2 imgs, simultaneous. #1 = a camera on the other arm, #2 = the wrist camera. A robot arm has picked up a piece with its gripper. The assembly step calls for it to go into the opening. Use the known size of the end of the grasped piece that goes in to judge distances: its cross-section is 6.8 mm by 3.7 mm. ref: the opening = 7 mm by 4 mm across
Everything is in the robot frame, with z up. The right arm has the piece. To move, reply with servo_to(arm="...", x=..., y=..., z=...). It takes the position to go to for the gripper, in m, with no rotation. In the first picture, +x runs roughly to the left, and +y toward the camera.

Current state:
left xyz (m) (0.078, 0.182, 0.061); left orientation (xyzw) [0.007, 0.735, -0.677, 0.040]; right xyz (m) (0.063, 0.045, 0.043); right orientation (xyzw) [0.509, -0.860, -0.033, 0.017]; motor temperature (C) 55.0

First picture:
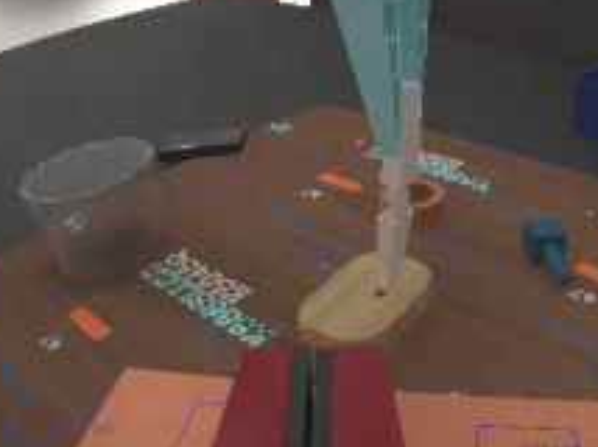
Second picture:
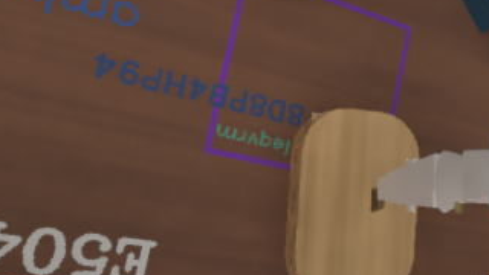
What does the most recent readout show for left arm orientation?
[0.007, 0.735, -0.677, 0.040]

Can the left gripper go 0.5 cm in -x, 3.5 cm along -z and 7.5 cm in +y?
servo_to(arm="left", x=0.073, y=0.257, z=0.026)
